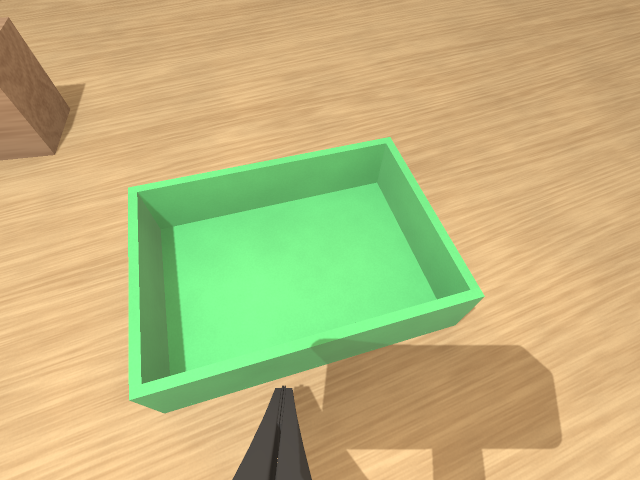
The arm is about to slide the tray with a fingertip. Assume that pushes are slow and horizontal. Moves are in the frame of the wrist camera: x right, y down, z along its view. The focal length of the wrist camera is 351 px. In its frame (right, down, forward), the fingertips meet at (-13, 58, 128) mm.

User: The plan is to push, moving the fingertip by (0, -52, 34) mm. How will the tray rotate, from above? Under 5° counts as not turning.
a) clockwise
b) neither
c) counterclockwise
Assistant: b

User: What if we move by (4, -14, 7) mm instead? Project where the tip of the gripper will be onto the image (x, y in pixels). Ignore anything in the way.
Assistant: (295, 355)
